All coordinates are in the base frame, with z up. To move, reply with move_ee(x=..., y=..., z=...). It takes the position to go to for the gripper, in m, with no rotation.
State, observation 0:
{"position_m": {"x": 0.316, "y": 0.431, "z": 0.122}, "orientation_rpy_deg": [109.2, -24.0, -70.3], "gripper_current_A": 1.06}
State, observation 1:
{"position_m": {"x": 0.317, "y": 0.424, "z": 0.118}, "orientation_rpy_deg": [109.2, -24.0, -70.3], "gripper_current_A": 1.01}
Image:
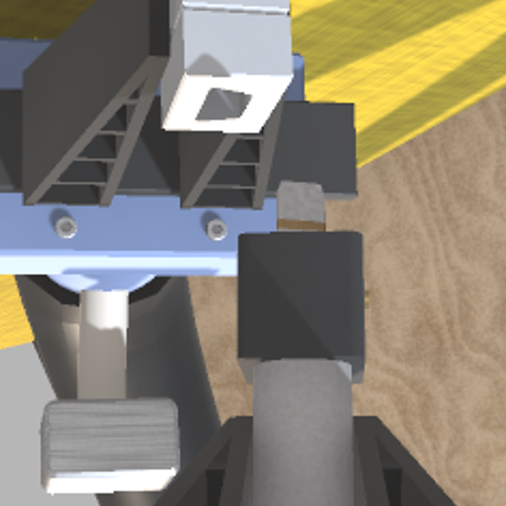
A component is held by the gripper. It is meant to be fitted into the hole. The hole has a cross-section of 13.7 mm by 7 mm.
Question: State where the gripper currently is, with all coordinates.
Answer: {"x": 0.317, "y": 0.424, "z": 0.118}

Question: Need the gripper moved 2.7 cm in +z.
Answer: move_ee(x=0.317, y=0.424, z=0.145)

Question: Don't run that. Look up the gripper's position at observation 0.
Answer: {"x": 0.316, "y": 0.431, "z": 0.122}
